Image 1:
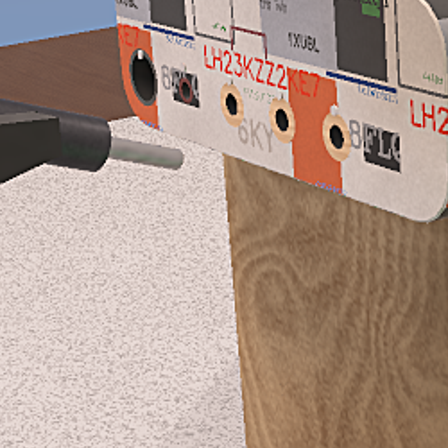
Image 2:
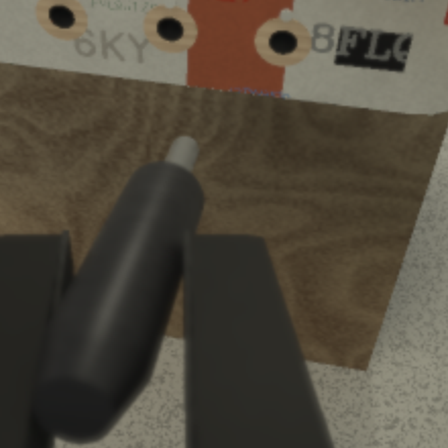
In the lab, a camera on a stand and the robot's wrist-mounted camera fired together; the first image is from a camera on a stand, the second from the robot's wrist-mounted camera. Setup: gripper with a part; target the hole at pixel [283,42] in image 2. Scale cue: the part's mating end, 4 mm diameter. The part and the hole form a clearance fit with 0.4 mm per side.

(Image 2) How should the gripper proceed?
Tilt the part's rear end 21 degrees away from the viewer, pivoting on its tip. Shift the part 11 mm to the right and 2 mm toward the viewer. Then guide it straight in.

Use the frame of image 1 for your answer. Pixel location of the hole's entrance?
(336, 136)

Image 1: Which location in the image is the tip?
(179, 160)

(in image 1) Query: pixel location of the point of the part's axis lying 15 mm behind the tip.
(110, 147)

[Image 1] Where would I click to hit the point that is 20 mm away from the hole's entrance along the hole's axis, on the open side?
(246, 157)

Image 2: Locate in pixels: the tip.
(185, 148)

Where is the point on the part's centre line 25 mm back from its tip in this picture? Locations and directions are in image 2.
(153, 223)

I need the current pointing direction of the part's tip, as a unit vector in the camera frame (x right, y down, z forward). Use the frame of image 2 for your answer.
[0.16, -0.43, 0.89]

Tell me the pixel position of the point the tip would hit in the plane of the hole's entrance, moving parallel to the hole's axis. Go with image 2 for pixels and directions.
(218, 39)

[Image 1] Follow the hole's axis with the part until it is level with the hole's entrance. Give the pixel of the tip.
(305, 131)

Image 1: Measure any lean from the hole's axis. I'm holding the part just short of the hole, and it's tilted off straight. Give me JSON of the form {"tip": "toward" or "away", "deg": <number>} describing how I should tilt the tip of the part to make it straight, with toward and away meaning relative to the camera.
{"tip": "toward", "deg": 8}

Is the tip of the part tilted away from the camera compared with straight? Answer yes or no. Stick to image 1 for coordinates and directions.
yes
